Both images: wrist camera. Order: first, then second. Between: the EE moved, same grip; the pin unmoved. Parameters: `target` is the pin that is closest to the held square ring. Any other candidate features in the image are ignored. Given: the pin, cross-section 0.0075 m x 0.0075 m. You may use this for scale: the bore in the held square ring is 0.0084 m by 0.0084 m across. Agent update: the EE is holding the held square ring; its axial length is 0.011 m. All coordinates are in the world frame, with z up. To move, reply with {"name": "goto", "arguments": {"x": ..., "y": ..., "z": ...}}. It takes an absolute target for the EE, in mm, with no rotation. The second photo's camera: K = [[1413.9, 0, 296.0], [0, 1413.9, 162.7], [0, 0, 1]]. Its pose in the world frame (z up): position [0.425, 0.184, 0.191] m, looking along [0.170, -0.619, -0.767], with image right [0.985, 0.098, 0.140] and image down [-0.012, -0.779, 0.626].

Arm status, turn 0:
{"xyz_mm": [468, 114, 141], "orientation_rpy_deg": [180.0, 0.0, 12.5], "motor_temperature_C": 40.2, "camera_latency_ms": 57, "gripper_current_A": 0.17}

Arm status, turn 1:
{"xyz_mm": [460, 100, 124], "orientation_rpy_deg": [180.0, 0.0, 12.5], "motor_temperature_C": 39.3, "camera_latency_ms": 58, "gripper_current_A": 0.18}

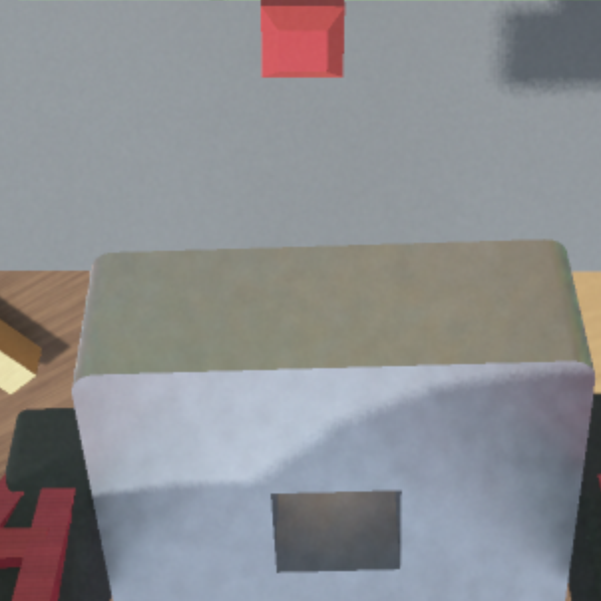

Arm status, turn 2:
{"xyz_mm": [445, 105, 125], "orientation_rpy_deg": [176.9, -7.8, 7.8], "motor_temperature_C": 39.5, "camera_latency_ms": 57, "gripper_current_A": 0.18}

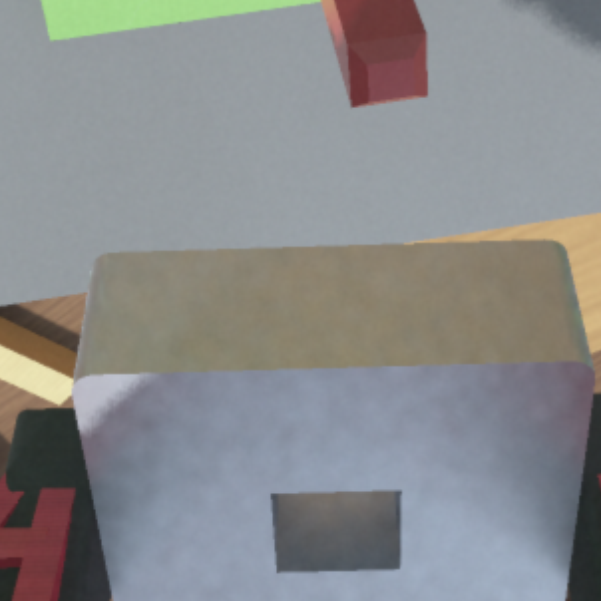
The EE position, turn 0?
[468, 114, 141]
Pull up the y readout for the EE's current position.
105
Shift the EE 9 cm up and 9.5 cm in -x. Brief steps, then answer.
Now at [445, 105, 125]
Move by [-95, 0, 90]
x: 445 - 95 = 350
y: 105 + 0 = 105
z: 125 + 90 = 215
Answer: {"name": "goto", "arguments": {"x": 350, "y": 105, "z": 215}}
